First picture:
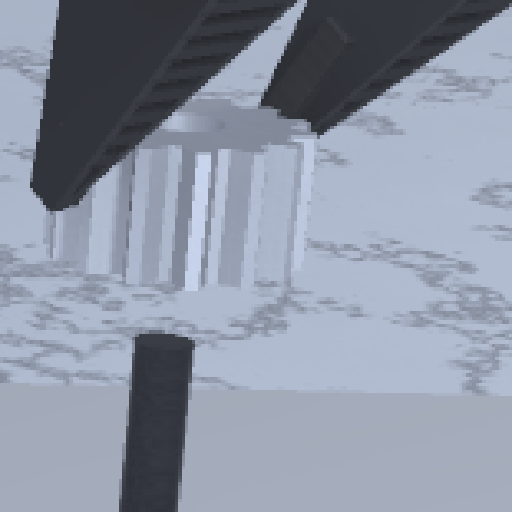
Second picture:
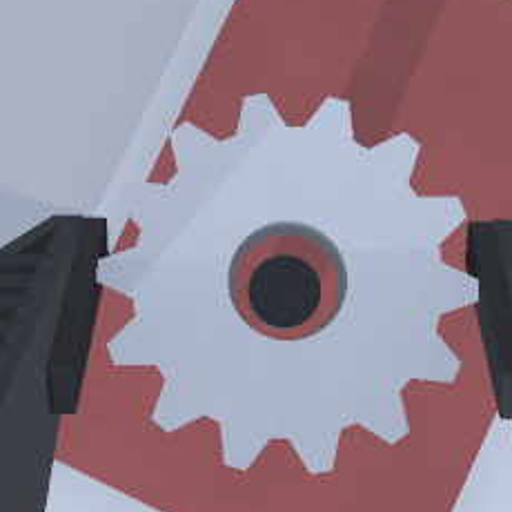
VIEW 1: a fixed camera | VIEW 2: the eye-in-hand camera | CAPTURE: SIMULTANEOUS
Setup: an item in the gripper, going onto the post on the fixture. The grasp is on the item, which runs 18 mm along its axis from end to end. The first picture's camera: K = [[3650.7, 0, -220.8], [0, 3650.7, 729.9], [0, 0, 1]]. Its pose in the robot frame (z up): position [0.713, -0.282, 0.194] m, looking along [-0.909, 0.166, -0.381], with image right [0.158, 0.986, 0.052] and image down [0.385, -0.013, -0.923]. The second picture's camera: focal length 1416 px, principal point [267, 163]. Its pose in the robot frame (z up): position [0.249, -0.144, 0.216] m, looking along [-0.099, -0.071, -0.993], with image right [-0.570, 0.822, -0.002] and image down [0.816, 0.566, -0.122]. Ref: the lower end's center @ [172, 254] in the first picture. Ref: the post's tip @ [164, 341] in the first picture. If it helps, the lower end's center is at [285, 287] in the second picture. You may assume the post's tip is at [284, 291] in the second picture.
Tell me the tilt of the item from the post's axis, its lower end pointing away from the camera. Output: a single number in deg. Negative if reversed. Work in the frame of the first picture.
0

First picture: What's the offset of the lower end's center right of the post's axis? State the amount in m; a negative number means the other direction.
0.000

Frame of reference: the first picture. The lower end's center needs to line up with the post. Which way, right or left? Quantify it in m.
0.000 m
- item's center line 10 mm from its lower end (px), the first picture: [179, 182]
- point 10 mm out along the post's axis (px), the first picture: [171, 270]
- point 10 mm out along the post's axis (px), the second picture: [285, 288]
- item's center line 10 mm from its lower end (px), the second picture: [286, 283]
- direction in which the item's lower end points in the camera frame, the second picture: [0.00, 0.12, 0.99]
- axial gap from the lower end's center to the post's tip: 0.012 m
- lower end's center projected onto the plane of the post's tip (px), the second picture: [284, 291]
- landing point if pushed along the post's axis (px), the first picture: [164, 340]
